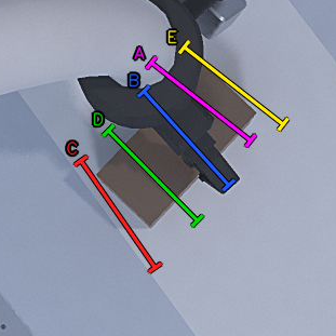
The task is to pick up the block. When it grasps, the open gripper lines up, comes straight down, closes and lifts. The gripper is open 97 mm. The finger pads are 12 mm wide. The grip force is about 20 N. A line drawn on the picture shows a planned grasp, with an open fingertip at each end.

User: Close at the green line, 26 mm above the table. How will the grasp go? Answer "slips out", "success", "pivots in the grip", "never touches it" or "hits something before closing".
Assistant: success
